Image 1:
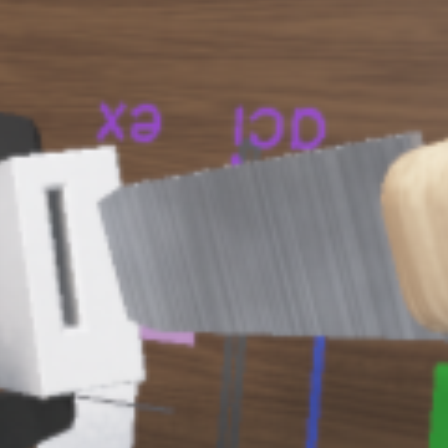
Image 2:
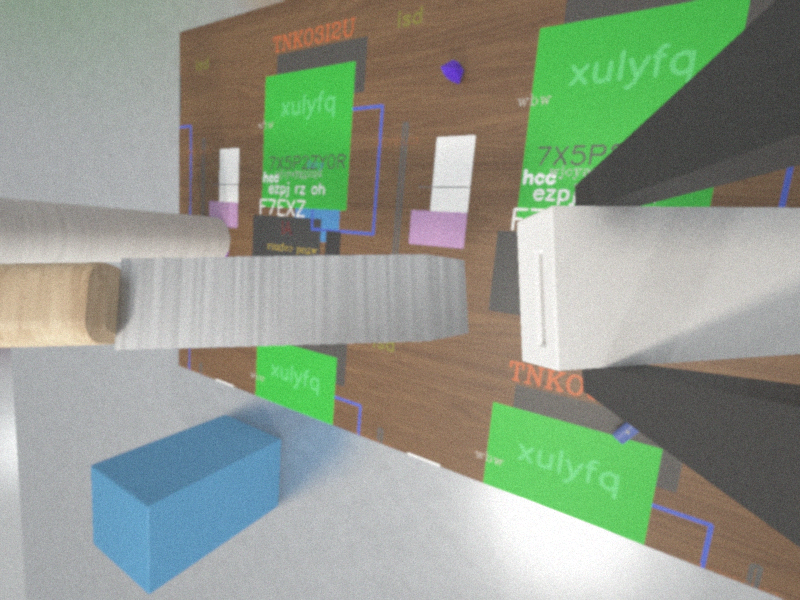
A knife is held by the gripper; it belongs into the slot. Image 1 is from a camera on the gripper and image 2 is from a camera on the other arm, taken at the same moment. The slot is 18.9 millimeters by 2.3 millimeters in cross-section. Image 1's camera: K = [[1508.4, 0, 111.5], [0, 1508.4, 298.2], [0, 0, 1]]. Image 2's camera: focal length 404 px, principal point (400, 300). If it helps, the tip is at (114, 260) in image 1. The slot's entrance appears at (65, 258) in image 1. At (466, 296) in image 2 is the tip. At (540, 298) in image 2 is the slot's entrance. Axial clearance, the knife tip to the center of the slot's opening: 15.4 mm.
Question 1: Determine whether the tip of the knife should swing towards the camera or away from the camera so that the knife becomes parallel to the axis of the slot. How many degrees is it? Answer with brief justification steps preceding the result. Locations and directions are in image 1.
Tip at (114, 260)
50 mm back along its center line: (325, 244)
If it were straight, that would be at (278, 244)
The difference has a component of 48.2 px away from the camera
At about 9.77 px/mm, that's 48.2 / 9.77 = 4.9 mm
Its back end leans asin(4.9 / 50) = 6° that way, so its tip points towards the camera
So: away, 6°
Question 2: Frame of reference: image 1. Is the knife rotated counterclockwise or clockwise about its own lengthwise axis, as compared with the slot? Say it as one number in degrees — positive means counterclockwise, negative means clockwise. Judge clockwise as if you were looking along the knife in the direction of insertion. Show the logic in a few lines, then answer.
Across its tip, its midline runs from (98, 202) to (129, 318)
Matched to the slot, that would run from (106, 200) to (121, 319)
So it's rolled about 8° counterclockwise
So: 8
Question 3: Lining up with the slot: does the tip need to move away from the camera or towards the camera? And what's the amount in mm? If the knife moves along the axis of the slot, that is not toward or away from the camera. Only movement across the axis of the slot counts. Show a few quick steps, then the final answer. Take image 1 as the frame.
Image 1: tip at (114, 260), slot at (65, 258)
Image 2: tip at (466, 296), slot at (540, 298)
Let g be the gap along the axis, d the offset away from image 1's camera, and s the offset downward in image 1
s ≈ 0.9 mm
In image 1 it looks 6.0 mm out along the axis: 0.28 g + 0.96 d - 0.01 s = 6.0
In image 2 it looks 14.4 mm out along the axis: 0.87 g + 0.49 d - 0.01 s = 14.4
Solving: g = 15.6 mm, d = 1.7 mm
So: towards, 1.7 mm
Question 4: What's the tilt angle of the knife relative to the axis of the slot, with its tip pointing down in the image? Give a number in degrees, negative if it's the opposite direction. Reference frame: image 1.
-1
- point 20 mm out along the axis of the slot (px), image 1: (110, 253)
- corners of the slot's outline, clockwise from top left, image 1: (48, 189), (64, 187), (82, 327), (66, 329)
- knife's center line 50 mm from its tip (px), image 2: (215, 301)
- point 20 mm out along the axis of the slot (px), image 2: (447, 301)
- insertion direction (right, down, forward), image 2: [0.98, -0.03, 0.17]
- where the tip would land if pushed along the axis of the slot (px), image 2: (535, 294)
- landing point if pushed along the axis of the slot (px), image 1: (79, 264)
